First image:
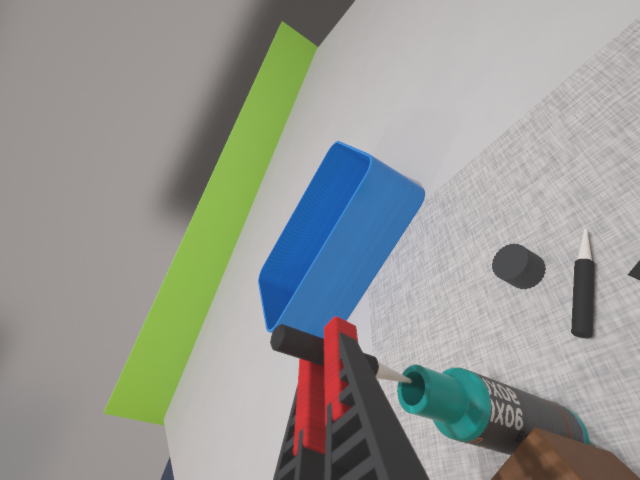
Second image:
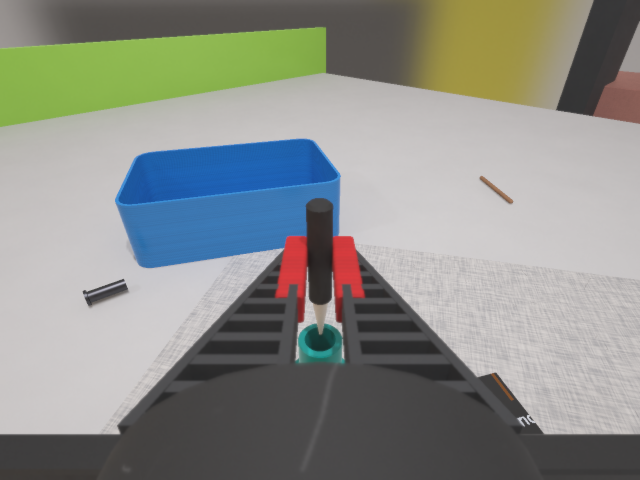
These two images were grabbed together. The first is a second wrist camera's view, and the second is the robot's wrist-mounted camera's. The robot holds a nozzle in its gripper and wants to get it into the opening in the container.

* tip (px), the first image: x=410, y=381
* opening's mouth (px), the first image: x=412, y=388
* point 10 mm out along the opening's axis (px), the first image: x=391, y=381
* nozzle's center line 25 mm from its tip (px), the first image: x=354, y=362
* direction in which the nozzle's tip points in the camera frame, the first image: [0.83, 0.40, 0.38]
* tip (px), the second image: x=320, y=333
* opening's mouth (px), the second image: x=320, y=338
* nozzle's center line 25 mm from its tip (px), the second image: x=320, y=281
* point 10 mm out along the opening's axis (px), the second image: x=320, y=319
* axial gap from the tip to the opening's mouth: 0 mm
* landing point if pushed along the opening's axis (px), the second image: x=320, y=333
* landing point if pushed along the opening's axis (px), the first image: x=410, y=381
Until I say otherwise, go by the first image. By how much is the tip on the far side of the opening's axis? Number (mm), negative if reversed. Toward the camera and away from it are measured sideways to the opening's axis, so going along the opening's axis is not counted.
2
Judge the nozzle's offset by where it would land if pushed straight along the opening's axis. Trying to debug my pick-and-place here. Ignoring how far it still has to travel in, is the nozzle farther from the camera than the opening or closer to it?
Farther
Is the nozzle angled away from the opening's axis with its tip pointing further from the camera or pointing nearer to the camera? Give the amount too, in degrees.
0°
